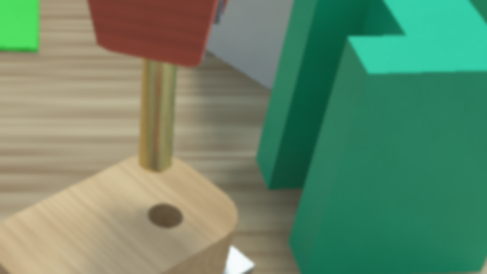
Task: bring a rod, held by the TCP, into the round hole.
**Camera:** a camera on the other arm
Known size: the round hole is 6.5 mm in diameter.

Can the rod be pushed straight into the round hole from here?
No. Swing the rod's rear end 6 degrees to the right and 20 degrees toward the viewer, pivoting on its lower end. Move the rod 3 mm to the right and 4 mm toward the viewer. Then guide it straight in.
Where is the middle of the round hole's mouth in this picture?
[165, 215]
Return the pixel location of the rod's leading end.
[154, 168]
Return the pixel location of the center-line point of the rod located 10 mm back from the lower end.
[157, 115]
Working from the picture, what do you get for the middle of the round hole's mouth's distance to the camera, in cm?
18.4 cm
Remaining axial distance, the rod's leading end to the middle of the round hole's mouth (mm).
7 mm
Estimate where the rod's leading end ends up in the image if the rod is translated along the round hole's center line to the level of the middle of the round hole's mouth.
[150, 197]
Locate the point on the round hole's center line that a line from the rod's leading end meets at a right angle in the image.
[170, 186]
